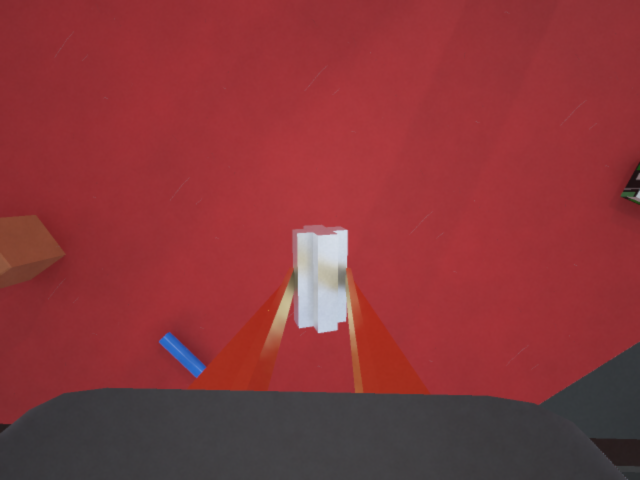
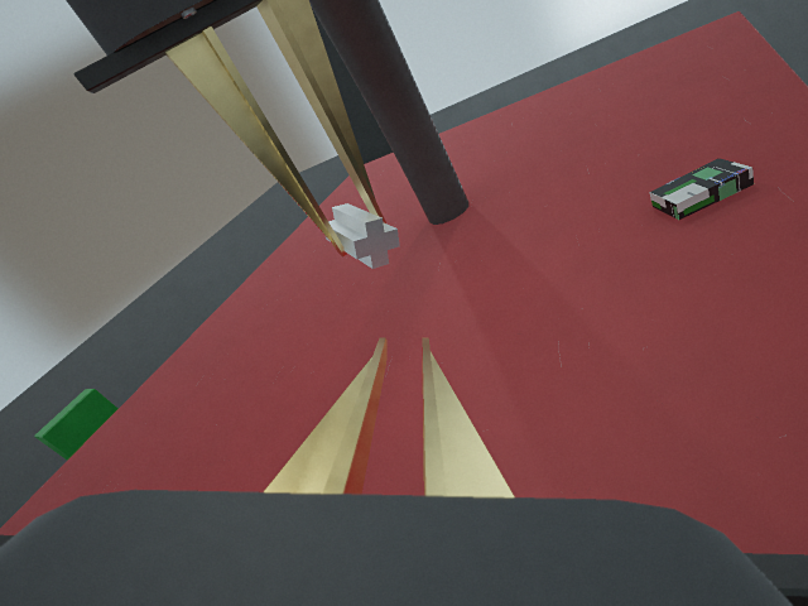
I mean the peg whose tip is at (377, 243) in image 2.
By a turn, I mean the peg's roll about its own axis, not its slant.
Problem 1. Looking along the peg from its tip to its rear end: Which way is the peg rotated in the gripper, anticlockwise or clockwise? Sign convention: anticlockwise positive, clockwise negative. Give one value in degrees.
-19.7
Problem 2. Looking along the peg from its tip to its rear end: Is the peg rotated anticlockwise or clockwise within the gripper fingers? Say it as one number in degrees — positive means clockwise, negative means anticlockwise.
19.7
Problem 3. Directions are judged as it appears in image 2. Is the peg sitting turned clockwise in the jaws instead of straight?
Yes
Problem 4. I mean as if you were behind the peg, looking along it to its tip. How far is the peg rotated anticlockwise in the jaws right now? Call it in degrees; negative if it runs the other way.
19.7
